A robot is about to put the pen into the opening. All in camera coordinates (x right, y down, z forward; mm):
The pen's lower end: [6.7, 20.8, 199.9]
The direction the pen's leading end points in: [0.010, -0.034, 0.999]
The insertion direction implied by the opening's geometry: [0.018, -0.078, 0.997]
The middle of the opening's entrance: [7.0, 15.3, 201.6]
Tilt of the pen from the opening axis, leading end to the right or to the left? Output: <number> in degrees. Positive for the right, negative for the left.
0
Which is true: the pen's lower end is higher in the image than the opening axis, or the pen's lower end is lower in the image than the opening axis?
lower
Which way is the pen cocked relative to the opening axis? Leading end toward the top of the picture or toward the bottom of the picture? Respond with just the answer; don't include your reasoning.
down
